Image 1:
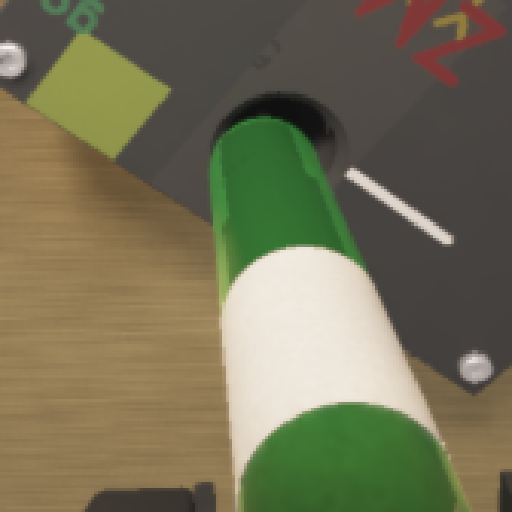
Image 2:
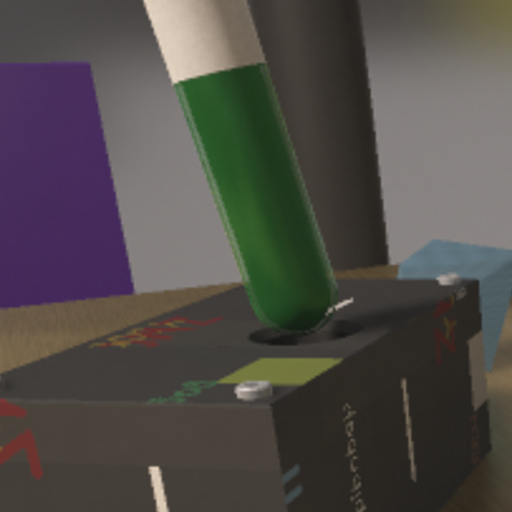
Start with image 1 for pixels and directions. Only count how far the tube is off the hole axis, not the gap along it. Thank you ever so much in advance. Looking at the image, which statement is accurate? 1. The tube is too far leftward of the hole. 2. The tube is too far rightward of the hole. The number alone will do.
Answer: 1

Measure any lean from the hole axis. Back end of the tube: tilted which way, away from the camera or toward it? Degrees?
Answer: Toward the camera, 10°

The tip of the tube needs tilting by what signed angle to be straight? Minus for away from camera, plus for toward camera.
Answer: +10°

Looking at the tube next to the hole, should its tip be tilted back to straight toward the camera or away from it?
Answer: Its tip should be tilted back toward the camera.

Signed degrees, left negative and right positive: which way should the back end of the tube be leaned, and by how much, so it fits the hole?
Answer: -4°

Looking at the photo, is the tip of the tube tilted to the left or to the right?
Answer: To the left.
